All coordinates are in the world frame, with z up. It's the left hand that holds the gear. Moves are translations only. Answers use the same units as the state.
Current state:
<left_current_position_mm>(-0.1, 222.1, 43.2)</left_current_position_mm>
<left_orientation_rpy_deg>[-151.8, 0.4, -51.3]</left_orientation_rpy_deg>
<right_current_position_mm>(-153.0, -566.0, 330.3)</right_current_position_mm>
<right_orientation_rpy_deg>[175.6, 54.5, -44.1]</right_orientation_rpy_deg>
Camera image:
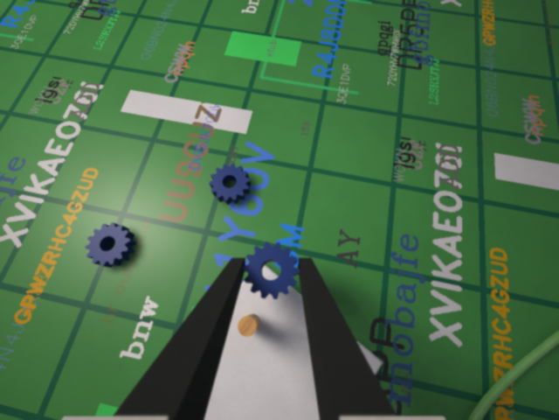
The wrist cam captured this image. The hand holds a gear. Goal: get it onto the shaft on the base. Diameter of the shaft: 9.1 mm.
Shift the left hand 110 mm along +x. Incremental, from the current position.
(110.0, 0.0, 0.0)
